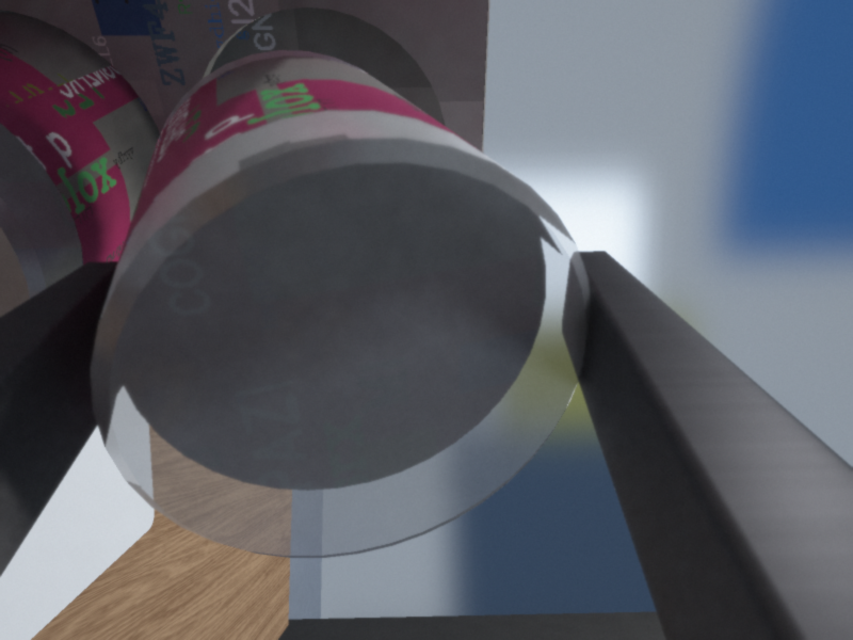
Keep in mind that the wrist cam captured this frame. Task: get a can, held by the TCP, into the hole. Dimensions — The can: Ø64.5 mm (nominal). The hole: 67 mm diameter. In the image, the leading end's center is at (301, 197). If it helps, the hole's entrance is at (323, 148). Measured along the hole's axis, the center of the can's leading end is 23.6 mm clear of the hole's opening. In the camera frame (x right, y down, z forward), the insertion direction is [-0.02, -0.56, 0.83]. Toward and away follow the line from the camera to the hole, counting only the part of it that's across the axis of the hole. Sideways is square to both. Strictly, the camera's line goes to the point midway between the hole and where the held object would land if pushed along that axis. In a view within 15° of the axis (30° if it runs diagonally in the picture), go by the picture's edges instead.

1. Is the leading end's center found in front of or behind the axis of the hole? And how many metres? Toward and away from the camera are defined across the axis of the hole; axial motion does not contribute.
behind, 0.0049 m
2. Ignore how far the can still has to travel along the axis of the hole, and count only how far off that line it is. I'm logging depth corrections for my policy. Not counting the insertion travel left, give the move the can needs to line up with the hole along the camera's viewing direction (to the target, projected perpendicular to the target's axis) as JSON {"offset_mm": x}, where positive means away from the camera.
{"offset_mm": -4.9}
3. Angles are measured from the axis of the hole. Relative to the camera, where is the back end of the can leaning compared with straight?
Toward the camera
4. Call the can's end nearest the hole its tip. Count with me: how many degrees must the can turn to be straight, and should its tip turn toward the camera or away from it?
11 degrees, toward the camera.
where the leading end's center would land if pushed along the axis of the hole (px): (316, 165)
